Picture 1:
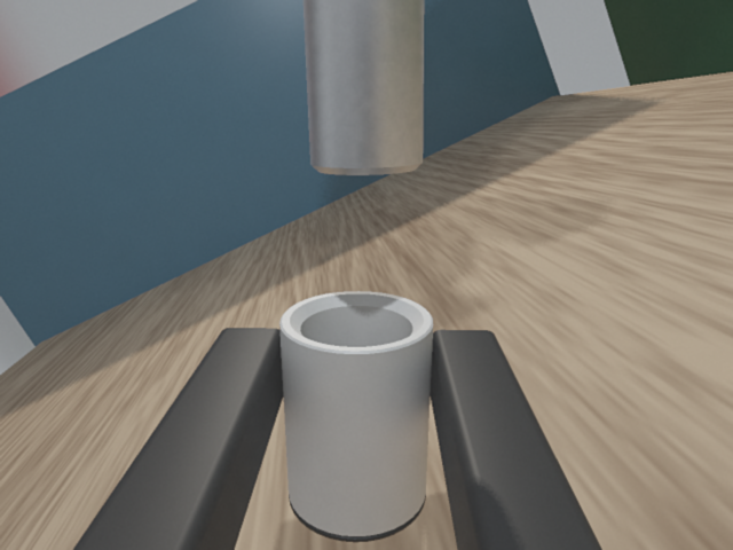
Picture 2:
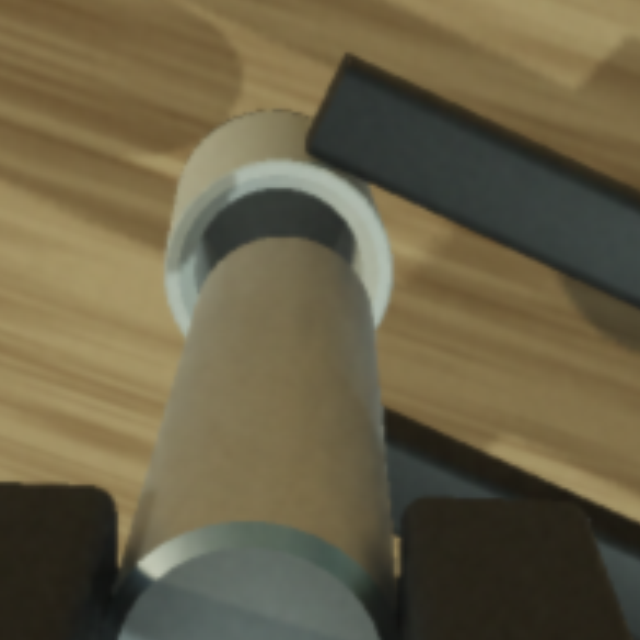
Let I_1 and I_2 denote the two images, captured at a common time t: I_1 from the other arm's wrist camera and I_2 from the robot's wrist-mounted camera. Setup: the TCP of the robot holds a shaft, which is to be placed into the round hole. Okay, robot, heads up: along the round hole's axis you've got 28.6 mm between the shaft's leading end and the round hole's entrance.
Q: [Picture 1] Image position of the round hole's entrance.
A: [356, 317]
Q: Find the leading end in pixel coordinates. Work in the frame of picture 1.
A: [366, 169]
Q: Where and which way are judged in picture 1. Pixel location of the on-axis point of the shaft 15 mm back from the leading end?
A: [365, 81]
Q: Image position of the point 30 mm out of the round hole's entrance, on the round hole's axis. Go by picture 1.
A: [356, 162]
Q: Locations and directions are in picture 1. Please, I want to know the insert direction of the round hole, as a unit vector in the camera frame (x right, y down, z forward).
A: [0.00, 0.95, 0.33]
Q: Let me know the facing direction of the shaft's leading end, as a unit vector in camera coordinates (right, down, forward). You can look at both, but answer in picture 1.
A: [0.02, 0.96, 0.28]
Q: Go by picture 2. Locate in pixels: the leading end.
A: [284, 321]
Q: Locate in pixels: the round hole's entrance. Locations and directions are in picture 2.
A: [278, 274]
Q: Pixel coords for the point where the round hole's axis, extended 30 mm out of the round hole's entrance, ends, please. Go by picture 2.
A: [284, 342]
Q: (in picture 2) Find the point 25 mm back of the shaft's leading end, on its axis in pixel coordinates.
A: [276, 393]
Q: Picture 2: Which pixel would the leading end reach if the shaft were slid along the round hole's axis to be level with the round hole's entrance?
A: [278, 258]
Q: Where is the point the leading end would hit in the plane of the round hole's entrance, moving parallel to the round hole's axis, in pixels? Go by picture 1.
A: [366, 315]
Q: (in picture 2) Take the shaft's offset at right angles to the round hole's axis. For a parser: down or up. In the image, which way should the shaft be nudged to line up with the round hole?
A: down
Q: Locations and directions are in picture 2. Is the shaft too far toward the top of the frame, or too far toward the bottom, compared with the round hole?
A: Too far toward the top
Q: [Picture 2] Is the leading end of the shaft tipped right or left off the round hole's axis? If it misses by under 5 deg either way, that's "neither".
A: neither
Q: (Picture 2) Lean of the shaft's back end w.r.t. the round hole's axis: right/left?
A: Left
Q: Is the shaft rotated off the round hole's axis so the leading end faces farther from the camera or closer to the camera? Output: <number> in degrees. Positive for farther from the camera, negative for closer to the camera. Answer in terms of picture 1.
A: -2.7
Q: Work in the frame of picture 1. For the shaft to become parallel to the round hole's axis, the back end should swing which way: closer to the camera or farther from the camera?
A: Closer
